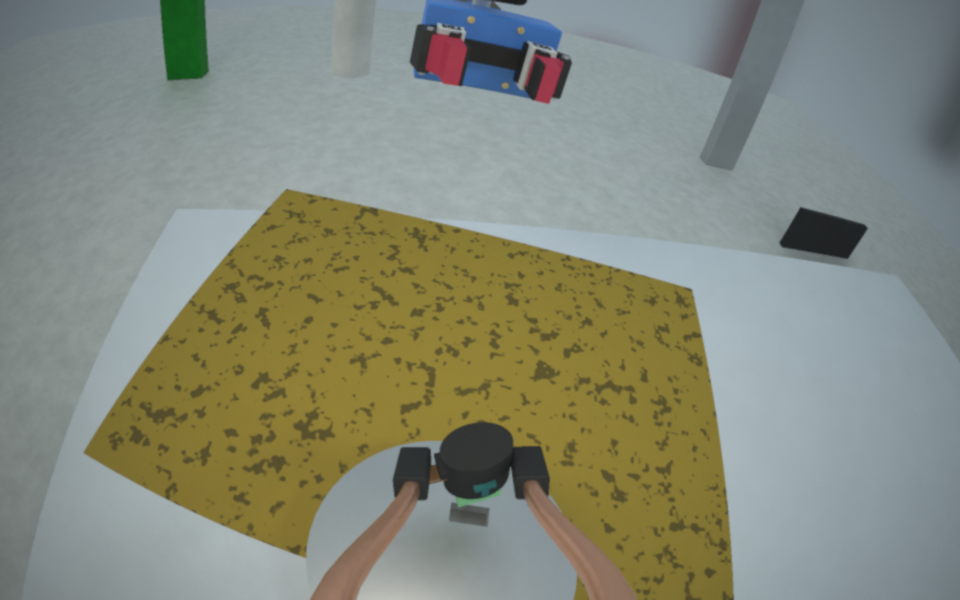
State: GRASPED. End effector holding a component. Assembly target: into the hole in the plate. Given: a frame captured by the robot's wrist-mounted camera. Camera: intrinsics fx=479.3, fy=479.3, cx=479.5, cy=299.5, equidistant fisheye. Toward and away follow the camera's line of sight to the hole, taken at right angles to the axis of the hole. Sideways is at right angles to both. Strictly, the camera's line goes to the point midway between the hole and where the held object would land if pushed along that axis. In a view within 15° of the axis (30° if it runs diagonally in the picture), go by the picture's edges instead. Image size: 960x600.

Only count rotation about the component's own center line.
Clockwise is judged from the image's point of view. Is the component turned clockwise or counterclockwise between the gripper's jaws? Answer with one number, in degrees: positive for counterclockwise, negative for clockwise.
17
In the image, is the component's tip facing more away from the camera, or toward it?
away
